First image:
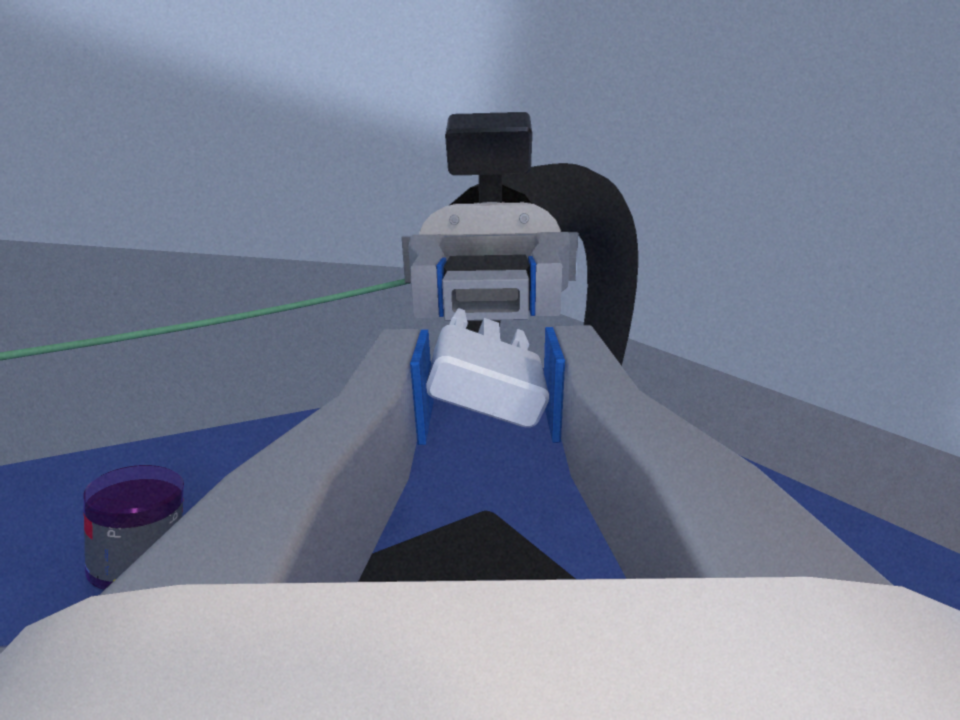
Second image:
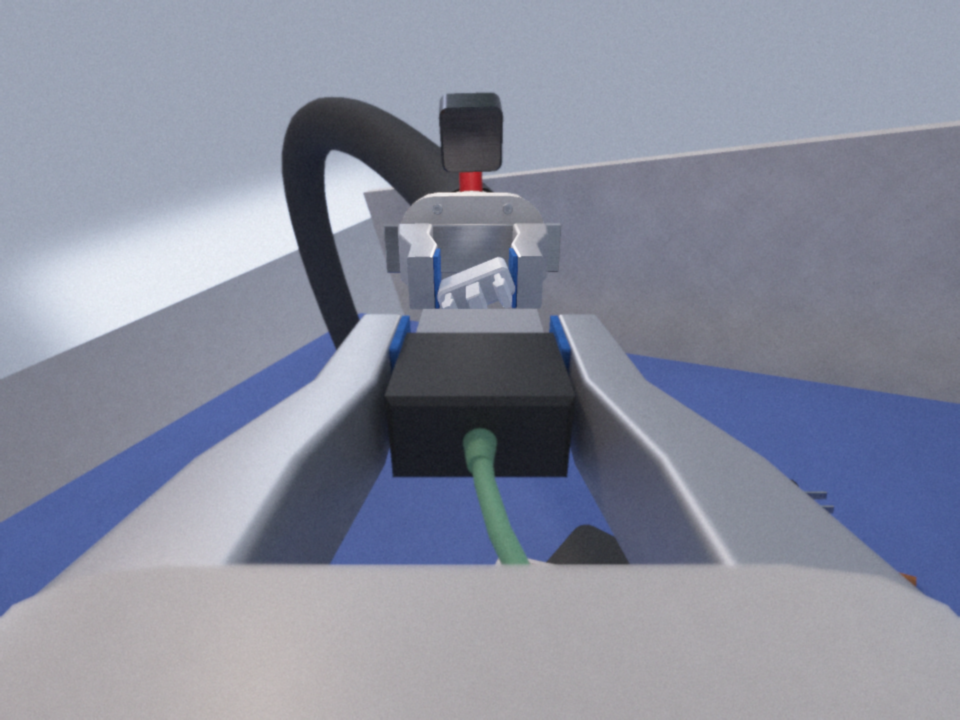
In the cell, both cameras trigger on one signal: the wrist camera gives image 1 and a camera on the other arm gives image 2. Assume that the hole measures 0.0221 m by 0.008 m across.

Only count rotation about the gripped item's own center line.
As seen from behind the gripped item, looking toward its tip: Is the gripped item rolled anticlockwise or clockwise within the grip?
clockwise
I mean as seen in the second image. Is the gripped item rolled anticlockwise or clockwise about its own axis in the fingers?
anticlockwise
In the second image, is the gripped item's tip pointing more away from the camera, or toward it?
toward
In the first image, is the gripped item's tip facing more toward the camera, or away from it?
away
